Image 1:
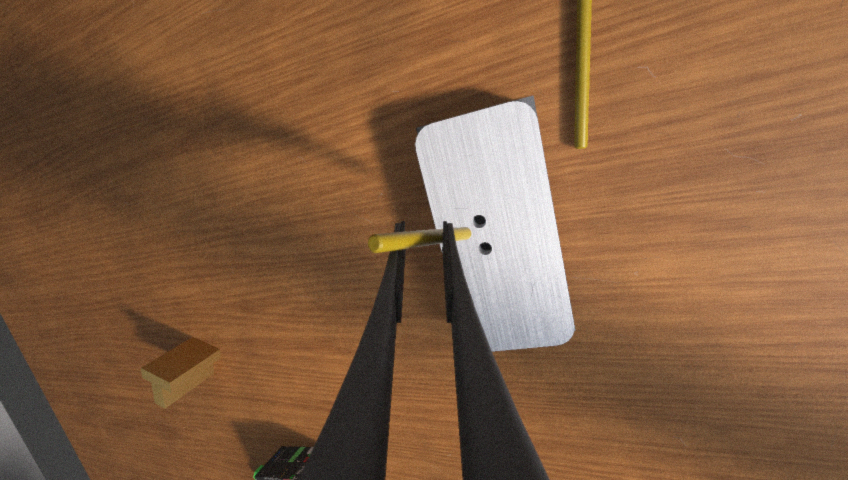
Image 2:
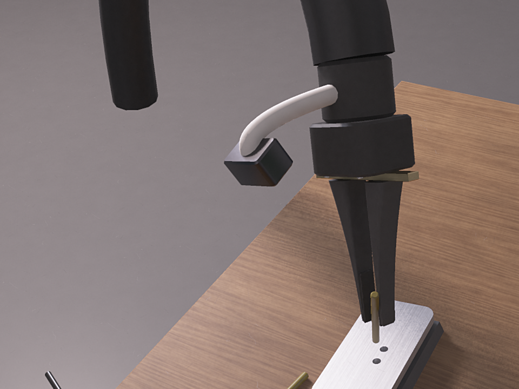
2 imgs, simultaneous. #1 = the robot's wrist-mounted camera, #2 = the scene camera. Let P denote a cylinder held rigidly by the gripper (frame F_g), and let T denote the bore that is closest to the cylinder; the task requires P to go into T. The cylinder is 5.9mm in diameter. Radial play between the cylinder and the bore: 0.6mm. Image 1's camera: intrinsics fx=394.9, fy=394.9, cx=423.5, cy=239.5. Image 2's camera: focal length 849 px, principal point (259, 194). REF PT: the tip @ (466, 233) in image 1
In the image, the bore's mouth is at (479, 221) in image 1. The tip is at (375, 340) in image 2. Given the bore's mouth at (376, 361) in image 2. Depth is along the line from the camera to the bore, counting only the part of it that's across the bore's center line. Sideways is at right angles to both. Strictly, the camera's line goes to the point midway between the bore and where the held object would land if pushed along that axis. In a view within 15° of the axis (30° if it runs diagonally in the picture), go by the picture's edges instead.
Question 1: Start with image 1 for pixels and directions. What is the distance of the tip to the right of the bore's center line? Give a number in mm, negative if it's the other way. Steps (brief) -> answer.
Tip at (466, 233), bore at (479, 221)
Gap along the axis ≈ 23.6 mm
Pushed straight in, it lands at (472, 220)
Its miss has a component of 6.4 px left
Scale that way ≈ 1.97 px/mm
Offset = 6.4 / 1.97 = 3.2 mm
Answer: -3.2

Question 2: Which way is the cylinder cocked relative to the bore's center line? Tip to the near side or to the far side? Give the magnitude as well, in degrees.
far side, 5 degrees

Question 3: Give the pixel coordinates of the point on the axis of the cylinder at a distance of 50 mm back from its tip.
(406, 240)

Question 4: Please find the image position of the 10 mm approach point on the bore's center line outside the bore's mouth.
(476, 226)

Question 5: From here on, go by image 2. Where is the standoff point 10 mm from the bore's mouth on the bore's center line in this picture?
(375, 351)

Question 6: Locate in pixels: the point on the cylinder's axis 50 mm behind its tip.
(375, 307)

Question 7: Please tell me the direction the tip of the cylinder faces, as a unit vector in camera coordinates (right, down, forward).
[0.12, 0.62, 0.78]

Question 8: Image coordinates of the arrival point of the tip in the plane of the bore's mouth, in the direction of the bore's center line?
(379, 362)

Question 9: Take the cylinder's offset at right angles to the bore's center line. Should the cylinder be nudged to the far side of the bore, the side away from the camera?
Yes

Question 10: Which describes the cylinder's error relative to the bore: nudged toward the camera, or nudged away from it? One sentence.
It's nudged toward the camera.

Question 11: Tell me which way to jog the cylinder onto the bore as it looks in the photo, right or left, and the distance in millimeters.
Left, 2.2 millimeters

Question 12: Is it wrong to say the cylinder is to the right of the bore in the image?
No
